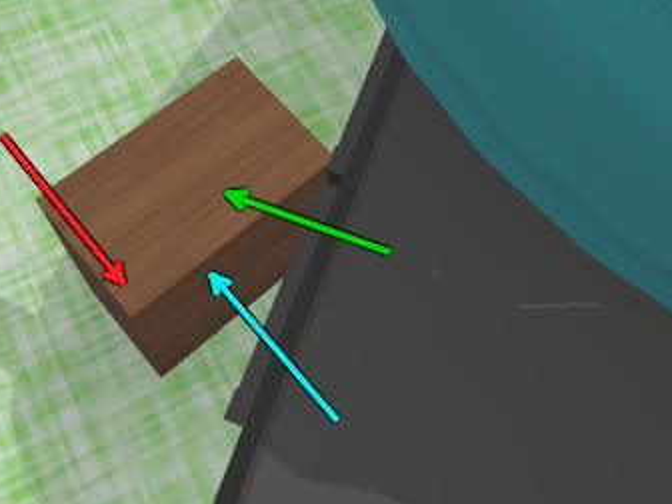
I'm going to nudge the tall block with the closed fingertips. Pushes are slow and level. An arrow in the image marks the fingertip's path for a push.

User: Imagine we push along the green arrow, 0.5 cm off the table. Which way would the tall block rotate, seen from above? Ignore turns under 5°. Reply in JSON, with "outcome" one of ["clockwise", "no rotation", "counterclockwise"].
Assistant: {"outcome": "counterclockwise"}
